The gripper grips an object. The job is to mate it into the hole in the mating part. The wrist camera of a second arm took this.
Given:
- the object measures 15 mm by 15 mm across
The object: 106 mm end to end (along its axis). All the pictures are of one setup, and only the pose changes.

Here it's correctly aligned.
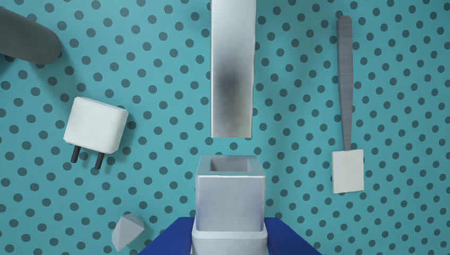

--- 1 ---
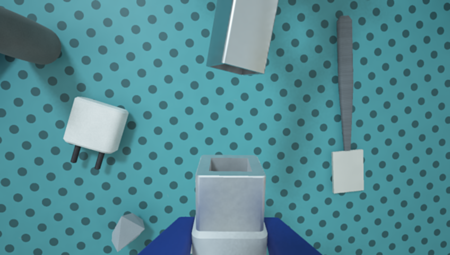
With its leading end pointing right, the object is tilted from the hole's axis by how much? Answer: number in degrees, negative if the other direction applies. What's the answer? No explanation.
-9
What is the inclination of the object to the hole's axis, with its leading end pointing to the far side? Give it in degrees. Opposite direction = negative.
-5
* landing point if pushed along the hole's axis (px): x=232, y=173
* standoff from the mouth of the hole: 35.6 mm

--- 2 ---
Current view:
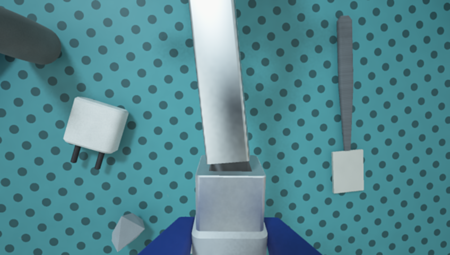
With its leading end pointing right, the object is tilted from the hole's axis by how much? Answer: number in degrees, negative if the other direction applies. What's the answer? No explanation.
+7
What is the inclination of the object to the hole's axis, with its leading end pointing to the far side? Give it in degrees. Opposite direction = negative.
-6
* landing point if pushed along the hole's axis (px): x=229, y=168
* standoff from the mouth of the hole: 4.2 mm

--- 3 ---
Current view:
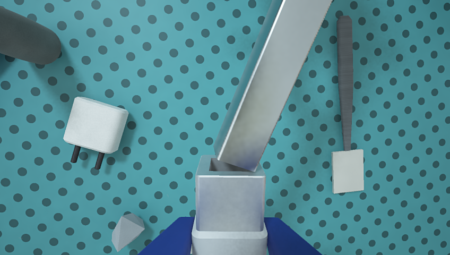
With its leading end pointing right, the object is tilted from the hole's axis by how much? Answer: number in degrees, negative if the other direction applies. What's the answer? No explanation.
-21
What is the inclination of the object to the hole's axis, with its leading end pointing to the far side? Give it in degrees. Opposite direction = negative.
0
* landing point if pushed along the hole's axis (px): x=232, y=167
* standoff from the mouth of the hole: 3.6 mm

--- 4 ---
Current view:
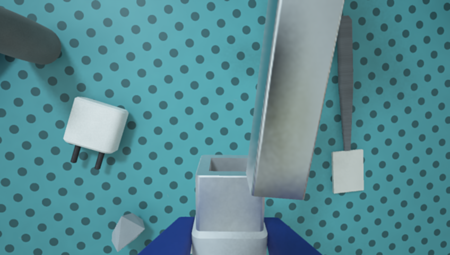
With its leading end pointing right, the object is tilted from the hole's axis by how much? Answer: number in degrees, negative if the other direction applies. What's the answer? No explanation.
-5
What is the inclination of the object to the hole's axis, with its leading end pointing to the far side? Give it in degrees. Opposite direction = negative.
+4
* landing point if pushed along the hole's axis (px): x=272, y=188
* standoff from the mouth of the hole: 1.3 mm

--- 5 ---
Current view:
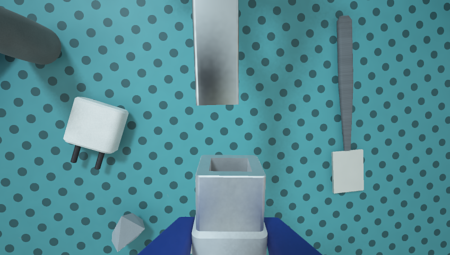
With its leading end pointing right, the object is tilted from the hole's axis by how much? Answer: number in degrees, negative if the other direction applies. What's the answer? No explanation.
+2
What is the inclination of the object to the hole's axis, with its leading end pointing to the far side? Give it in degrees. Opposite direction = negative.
+1
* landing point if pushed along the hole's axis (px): x=215, y=164
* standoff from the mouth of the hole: 24.1 mm
